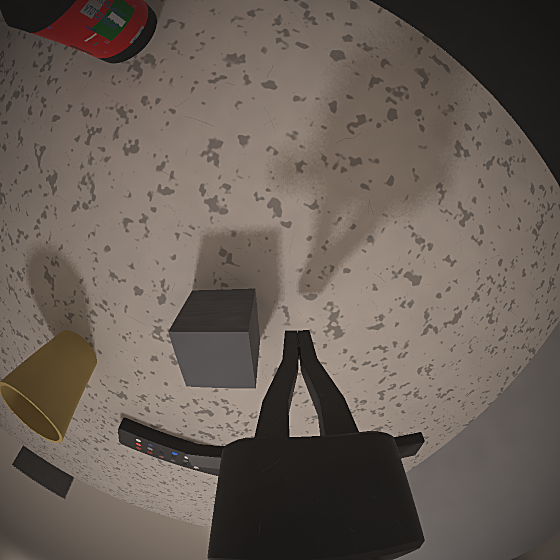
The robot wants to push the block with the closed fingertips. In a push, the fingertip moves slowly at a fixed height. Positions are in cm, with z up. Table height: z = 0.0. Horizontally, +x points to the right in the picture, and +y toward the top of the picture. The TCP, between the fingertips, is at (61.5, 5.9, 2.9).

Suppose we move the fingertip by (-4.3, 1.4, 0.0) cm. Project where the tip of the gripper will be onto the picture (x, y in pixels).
(230, 318)

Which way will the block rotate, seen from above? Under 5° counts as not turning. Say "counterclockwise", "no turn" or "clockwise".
counterclockwise

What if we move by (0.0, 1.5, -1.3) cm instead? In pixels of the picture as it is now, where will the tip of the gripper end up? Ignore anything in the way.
(296, 306)

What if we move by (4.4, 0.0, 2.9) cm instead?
(373, 363)

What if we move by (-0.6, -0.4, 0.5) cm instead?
(287, 346)

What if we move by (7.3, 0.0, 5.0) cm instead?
(427, 383)

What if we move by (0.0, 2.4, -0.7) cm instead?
(297, 300)

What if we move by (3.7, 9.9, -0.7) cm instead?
(365, 183)

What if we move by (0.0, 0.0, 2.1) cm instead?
(298, 357)
